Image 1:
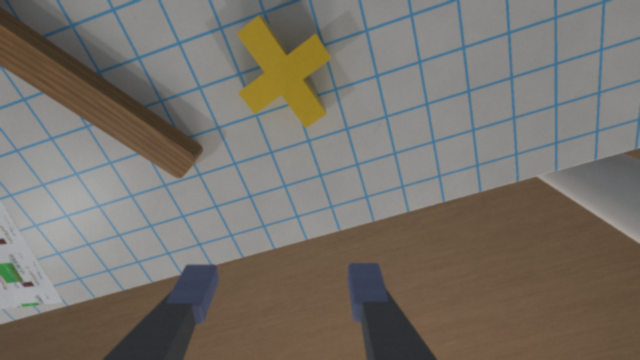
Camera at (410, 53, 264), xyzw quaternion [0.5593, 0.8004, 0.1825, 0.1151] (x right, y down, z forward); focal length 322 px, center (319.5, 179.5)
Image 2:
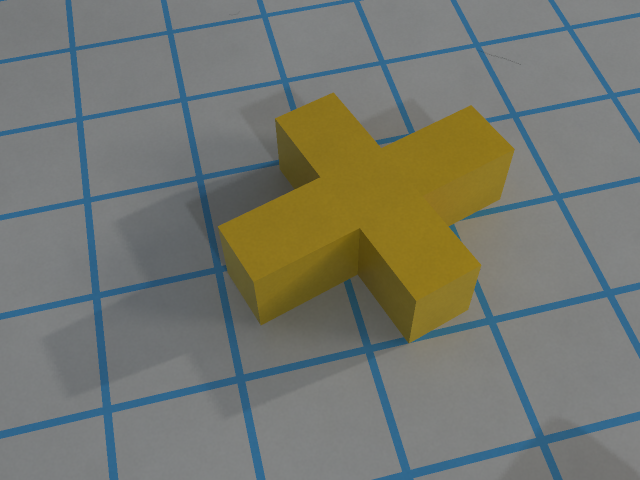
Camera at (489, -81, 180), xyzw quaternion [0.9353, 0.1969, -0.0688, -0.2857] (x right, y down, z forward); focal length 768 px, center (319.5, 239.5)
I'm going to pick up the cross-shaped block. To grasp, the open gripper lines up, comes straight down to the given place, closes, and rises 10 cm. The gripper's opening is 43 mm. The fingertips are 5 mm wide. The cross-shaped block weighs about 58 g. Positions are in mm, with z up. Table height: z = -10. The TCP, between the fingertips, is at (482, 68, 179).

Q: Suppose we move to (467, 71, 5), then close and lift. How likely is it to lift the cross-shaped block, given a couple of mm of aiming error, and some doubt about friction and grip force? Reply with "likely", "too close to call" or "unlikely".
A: too close to call

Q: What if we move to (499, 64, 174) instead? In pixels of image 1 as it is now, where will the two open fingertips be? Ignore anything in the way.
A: (201, 294) and (319, 293)
